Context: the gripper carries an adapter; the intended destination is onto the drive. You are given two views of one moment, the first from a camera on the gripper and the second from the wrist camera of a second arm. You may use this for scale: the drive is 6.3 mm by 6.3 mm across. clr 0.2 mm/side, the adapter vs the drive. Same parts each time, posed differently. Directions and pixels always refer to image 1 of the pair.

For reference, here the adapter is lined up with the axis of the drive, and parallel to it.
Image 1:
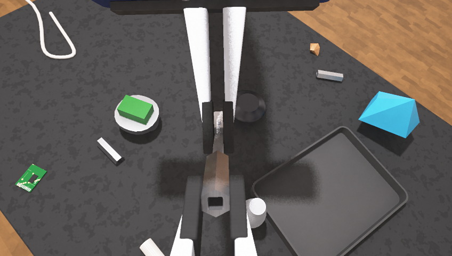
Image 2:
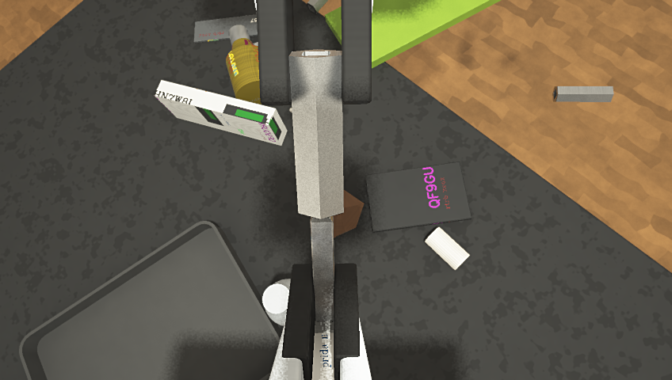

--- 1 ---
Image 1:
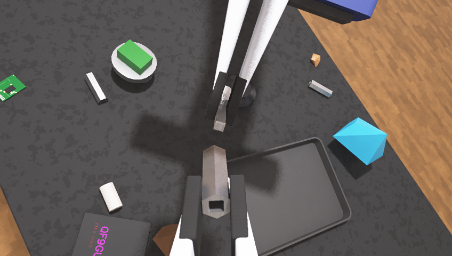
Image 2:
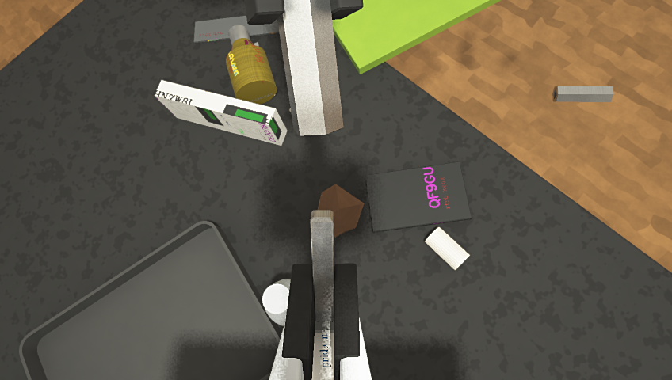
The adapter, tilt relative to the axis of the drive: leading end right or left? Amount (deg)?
Left, 4°
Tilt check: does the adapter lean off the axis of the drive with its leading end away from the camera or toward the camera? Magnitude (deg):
Toward, 4°
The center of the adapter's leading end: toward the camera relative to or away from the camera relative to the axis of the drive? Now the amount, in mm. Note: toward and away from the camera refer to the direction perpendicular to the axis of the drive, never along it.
Away, 8.5 mm
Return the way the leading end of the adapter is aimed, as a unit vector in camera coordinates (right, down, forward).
[-0.06, -0.46, 0.89]

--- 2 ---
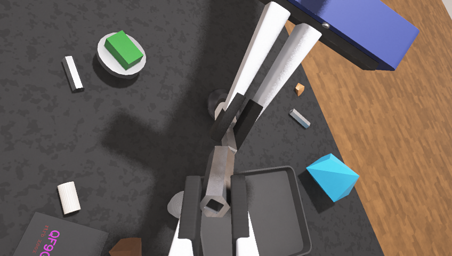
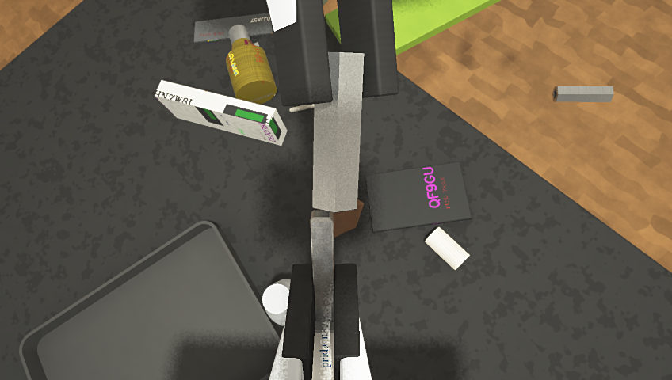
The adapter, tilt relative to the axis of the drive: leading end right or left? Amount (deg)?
Right, 7°
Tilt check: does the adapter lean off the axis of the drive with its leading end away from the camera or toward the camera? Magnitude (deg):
Toward, 6°
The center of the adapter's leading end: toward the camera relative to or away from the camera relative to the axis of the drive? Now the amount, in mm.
Away, 0.1 mm
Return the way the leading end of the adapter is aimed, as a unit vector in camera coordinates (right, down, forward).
[0.07, -0.46, 0.89]
